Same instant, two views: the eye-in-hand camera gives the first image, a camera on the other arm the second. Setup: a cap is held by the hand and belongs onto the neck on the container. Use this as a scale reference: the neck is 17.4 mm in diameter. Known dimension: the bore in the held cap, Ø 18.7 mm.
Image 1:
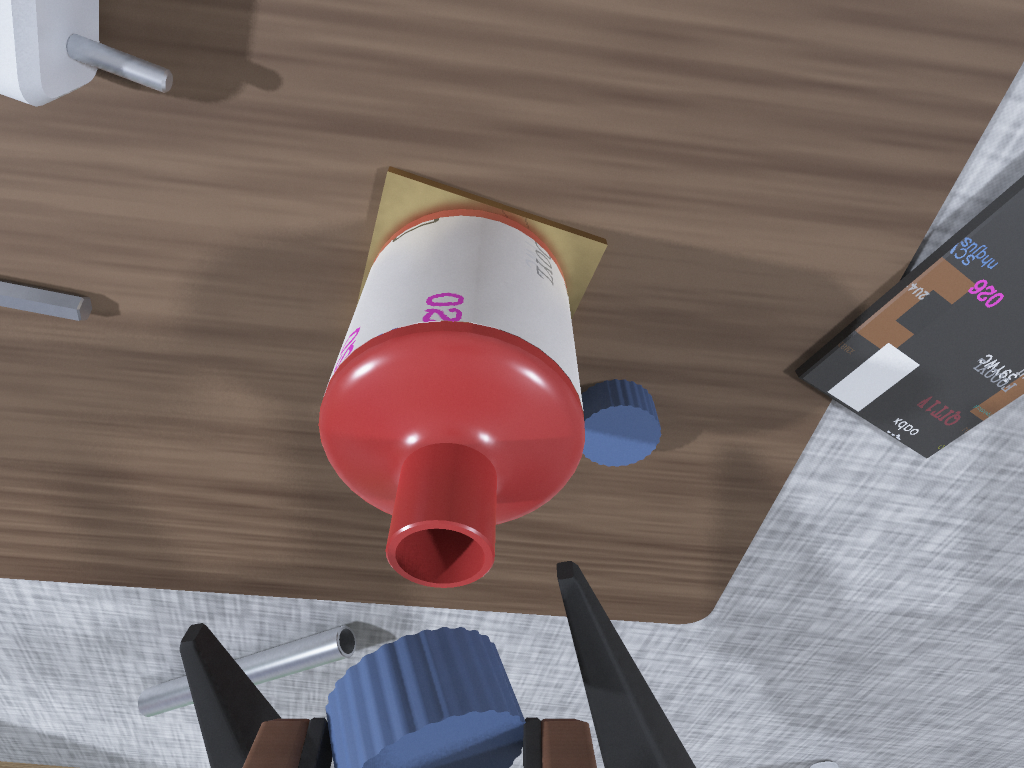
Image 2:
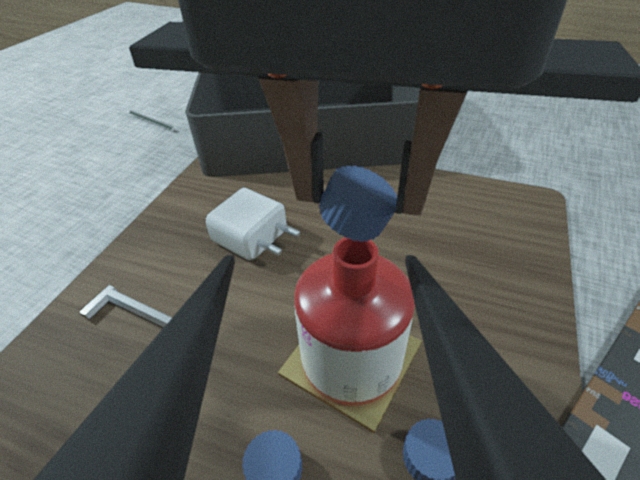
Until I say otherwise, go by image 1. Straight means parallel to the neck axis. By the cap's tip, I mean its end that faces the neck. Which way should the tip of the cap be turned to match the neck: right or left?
Right
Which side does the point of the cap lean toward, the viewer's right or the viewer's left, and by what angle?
The viewer's left, 21°
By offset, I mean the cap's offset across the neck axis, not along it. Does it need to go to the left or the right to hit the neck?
right
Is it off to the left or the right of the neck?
left
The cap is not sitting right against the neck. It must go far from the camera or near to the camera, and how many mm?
Near to the camera, by 2.0 mm.
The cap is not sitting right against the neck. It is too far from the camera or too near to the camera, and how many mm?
Too far from the camera, by 2.0 mm.
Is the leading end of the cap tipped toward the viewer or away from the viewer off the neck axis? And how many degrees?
5° away
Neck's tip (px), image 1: (440, 557)
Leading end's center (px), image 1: (415, 684)
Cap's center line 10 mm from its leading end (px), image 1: (435, 757)
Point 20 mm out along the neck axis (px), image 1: (426, 681)
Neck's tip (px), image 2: (355, 251)
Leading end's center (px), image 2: (351, 214)
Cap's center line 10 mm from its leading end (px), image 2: (363, 194)
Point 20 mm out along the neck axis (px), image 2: (357, 210)
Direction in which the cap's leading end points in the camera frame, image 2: [-0.33, 0.64, 0.70]
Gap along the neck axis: 19.5 mm
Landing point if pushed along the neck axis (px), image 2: (350, 253)
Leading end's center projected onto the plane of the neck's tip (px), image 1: (430, 564)
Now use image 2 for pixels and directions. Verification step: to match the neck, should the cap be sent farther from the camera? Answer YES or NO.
YES
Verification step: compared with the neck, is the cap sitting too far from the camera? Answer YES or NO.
NO
